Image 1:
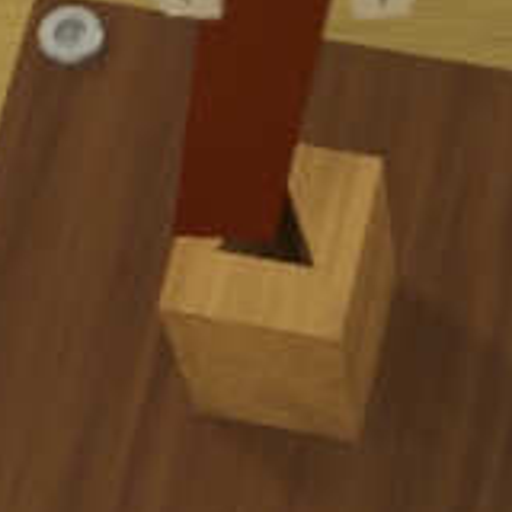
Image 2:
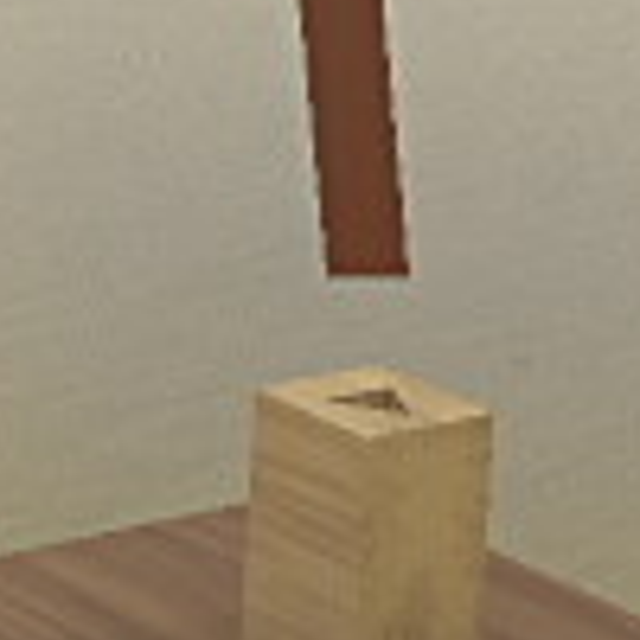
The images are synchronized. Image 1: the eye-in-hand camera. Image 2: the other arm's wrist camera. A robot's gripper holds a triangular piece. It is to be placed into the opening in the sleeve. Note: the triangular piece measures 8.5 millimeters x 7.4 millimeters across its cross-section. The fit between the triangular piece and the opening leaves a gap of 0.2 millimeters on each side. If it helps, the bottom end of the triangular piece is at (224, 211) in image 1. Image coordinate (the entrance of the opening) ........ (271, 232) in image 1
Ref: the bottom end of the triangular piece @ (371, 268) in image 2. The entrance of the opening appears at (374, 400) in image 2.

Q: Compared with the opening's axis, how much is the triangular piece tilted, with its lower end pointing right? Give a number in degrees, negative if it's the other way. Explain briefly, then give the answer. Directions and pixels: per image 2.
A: Lower end at (371, 268)
20 mm back along its center line: (353, 81)
If it were straight, that would be at (383, 75)
The difference has a component of 29.5 px left
At about 10.02 px/mm, that's 29.5 / 10.02 = 2.9 mm
Its rear end leans asin(2.9 / 20) = 8° that way, so its lower end points right
=> 8

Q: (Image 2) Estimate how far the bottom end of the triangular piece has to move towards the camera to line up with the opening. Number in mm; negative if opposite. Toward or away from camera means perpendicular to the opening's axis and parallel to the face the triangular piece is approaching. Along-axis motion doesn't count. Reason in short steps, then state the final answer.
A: Image 2: lower end at (371, 268), opening at (374, 400)
Image 1: lower end at (224, 211), opening at (271, 232)
Let g be the gap along the axis, d the offset away from image 2's camera, and s the offset to the right in image 2
s ≈ -1.0 mm
In image 2 it looks 13.1 mm out along the axis: 0.95 g + 0.3 d = 13.1
In image 1 it looks -3.5 mm across the axis (right is positive): -0.91 d - 0.4 s = -3.5
Solving: g = 12.4 mm, d = 4.3 mm
=> 4.3

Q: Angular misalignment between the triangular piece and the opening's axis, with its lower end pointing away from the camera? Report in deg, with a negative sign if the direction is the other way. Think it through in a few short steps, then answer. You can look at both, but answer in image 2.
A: If it were straight, the triangular piece would be seen about 75° from end-on
It's seen about 69° from end-on
Its rear end leans 75 - 69 = 6° towards the camera, so its lower end points away from the camera
=> 6

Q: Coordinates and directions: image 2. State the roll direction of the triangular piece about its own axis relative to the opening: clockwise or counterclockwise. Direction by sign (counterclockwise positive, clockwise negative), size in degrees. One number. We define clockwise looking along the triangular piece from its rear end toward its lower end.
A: 11

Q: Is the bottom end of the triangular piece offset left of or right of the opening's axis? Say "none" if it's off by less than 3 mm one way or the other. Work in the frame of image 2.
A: none

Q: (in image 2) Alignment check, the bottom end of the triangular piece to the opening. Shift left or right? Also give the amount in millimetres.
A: Right, 1.0 mm
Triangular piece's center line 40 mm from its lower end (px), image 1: (259, 11)
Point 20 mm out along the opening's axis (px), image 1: (249, 136)
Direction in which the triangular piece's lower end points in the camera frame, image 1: [-0.17, 0.32, 0.93]
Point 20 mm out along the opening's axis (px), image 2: (385, 207)
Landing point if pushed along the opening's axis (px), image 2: (364, 387)
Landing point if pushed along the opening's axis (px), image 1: (239, 267)

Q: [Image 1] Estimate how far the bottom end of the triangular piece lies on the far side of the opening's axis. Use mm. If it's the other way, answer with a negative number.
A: -2.6

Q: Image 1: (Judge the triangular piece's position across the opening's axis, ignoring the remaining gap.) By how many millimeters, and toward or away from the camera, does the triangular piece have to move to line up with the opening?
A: 2.6 mm away from the camera.
